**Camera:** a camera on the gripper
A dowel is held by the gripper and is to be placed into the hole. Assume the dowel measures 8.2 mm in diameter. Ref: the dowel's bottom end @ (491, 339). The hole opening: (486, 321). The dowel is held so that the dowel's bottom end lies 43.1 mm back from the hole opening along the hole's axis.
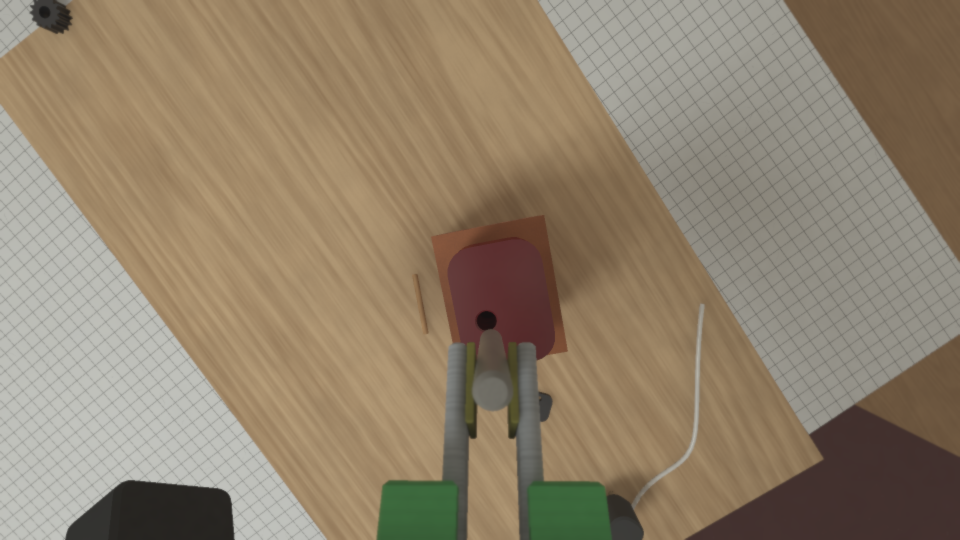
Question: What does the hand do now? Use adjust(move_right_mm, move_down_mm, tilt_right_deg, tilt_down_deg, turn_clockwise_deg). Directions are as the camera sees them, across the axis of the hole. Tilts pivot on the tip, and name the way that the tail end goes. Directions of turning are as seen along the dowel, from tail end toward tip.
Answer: adjust(-2.1, 3.0, 0, 8, 0)
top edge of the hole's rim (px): (486, 311)
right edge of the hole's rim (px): (496, 321)
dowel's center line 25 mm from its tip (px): (491, 350)
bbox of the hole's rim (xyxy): [476, 311, 496, 331]
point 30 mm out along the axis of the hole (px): (486, 338)
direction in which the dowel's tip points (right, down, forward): [0.02, 0.03, 1.00]
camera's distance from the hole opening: 20.6 cm
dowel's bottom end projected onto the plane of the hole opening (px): (491, 315)
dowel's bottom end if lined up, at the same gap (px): (485, 347)
